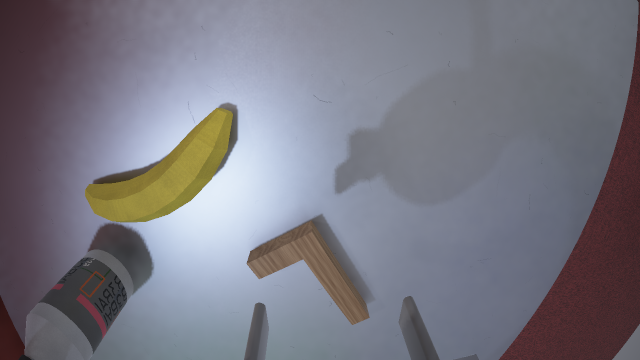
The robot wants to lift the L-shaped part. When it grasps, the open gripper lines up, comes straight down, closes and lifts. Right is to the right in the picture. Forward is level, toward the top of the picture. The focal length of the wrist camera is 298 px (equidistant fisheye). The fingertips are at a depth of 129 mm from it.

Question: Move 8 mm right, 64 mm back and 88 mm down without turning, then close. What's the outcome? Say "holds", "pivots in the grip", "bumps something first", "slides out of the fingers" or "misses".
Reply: holds
